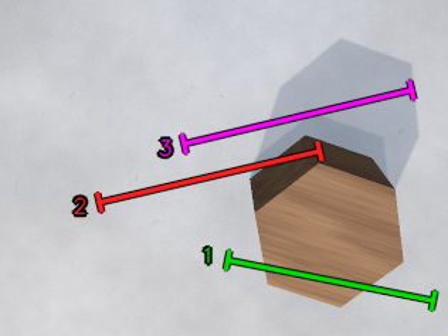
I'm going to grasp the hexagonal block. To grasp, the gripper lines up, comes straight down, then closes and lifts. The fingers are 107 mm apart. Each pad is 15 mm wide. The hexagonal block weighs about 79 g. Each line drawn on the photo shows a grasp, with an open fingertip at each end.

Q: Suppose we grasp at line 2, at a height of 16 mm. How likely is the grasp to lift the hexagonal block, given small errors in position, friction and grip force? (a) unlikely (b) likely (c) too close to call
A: a
